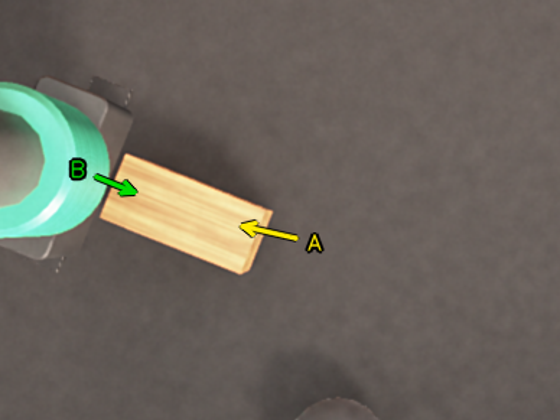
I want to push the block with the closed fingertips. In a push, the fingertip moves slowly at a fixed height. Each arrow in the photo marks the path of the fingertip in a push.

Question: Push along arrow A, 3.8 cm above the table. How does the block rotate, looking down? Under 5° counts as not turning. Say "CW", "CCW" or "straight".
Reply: straight
